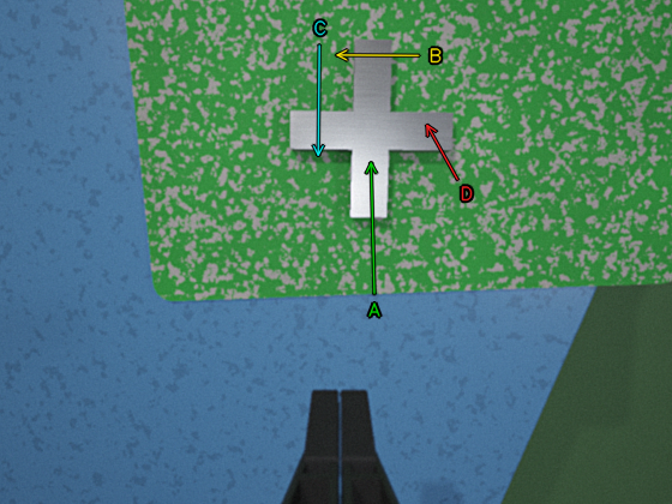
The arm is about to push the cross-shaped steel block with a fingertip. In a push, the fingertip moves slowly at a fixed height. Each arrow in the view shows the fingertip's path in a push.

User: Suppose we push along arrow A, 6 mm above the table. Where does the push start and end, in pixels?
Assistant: From [374, 293] to [371, 163]

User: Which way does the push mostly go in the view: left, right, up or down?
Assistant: up

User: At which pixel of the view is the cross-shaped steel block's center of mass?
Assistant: [370, 132]

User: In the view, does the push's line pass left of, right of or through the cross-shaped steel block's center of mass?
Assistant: Through it

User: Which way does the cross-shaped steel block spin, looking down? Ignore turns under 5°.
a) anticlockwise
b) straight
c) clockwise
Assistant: b
